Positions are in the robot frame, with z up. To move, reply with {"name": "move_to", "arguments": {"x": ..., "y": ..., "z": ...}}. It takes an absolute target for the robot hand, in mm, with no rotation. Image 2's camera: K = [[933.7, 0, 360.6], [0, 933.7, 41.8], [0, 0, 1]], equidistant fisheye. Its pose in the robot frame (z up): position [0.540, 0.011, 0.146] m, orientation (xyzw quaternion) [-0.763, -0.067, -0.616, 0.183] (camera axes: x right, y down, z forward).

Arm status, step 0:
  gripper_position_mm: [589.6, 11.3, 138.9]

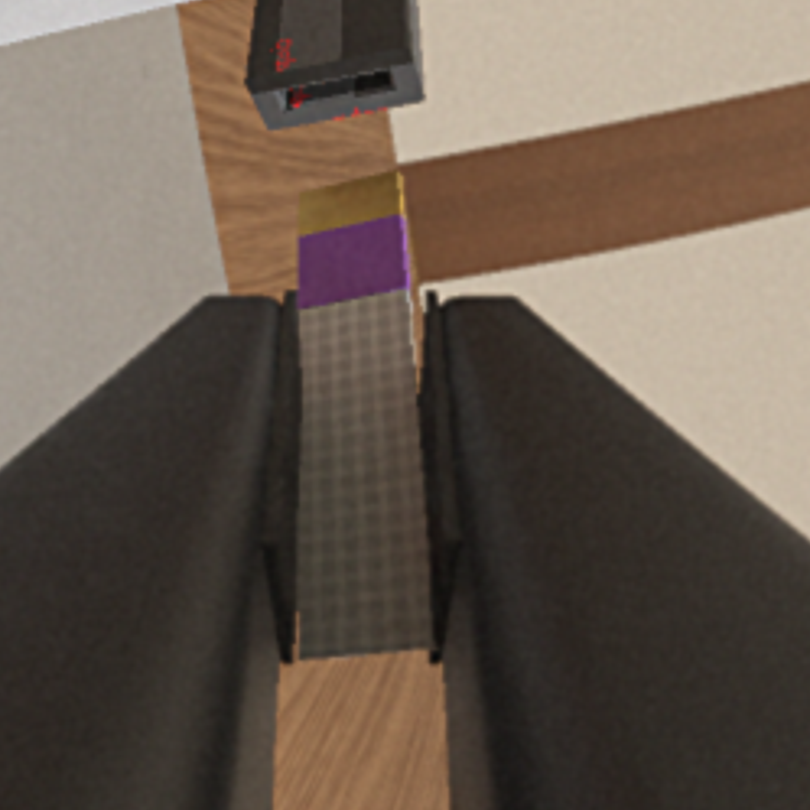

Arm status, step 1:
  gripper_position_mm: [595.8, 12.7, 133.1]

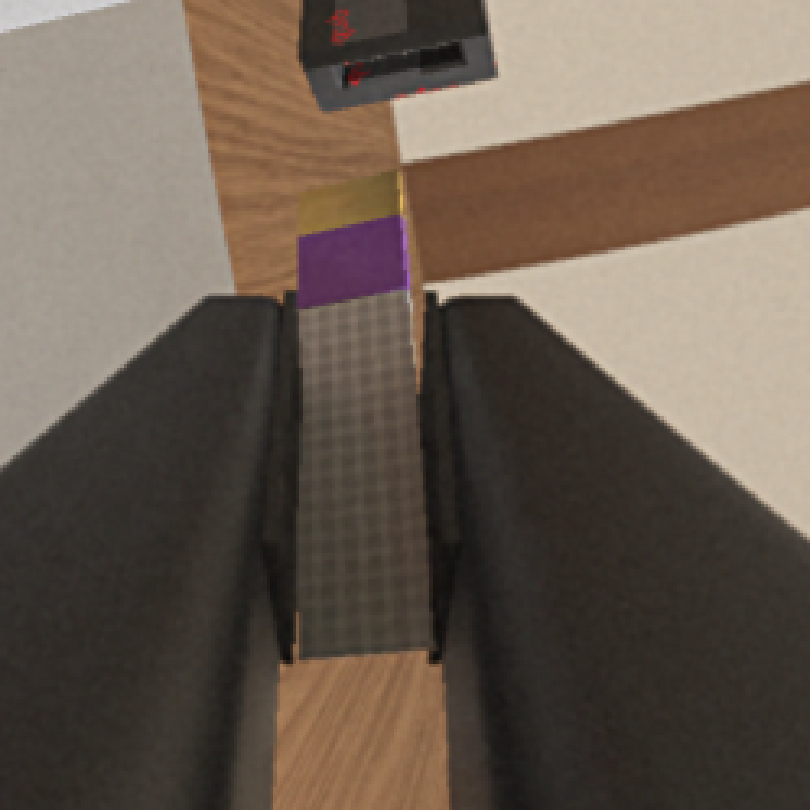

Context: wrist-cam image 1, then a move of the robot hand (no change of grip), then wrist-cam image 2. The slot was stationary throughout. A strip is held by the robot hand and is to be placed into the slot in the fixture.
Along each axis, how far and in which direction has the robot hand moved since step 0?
[6.2, 1.4, -5.8]
